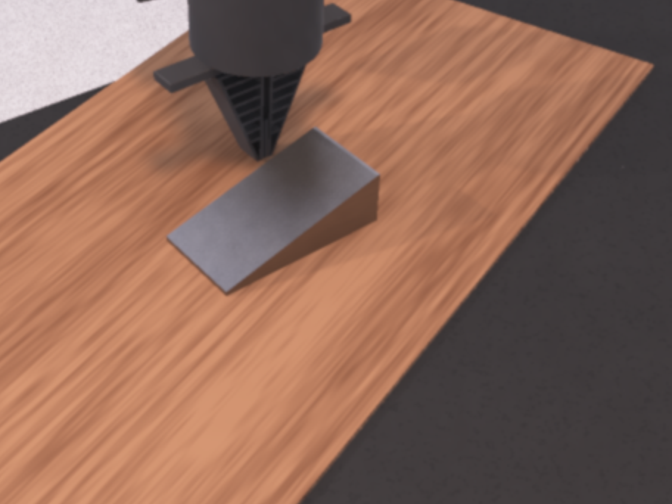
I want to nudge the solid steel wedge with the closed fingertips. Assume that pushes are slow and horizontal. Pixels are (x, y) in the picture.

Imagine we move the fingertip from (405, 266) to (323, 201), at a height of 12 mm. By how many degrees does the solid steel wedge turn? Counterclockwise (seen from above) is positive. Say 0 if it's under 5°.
10
